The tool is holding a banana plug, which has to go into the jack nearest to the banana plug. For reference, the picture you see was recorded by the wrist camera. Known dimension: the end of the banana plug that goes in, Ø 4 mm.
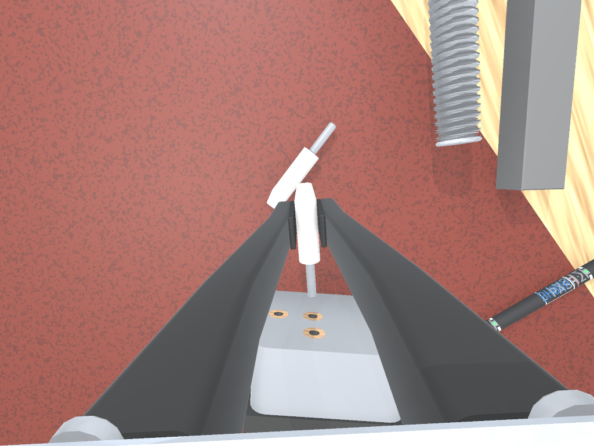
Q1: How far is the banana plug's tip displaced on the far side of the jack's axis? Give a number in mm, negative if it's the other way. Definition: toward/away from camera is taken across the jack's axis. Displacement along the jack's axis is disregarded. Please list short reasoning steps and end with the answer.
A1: Tip at (312, 296), jack at (312, 316)
Gap along the axis ≈ 9.4 mm
Pushed straight in, it lands at (310, 315)
Its miss has a component of 0.3 px away from the camera
Scale that way ≈ 0.92 px/mm
Offset = 0.3 / 0.92 = 0.3 mm
Answer: 0.3

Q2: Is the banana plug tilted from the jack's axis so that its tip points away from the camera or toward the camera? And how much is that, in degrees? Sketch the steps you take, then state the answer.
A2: If it were straight, the banana plug would be seen about 69° from end-on
It's seen about 61° from end-on
Its tail end leans 69 - 61 = 8° toward the camera, so its tip points away from the camera
Answer: 8° away

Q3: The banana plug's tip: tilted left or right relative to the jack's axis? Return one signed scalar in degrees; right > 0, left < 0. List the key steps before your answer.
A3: Tip at (312, 296)
50 mm back along its center line: (304, 189)
If it were straight, that would be at (320, 187)
The difference has a component of 15.1 px left
At about 2.33 px/mm, that's 15.1 / 2.33 = 6.5 mm
Its tail end leans asin(6.5 / 50) = 7° that way, so its tip points right
Answer: 7
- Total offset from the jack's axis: 1.0 mm
